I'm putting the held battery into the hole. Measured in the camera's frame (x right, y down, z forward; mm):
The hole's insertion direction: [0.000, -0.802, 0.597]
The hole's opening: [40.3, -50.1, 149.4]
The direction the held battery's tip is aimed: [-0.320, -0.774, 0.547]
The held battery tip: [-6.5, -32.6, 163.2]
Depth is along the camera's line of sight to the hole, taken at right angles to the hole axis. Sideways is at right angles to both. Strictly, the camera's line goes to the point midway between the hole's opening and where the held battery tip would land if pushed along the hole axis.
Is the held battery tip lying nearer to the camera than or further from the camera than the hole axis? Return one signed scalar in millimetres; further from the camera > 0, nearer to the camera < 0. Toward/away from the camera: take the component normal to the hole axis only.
13
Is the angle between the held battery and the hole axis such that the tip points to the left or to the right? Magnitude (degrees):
Left, 18°
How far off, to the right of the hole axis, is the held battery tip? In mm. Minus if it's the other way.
-50
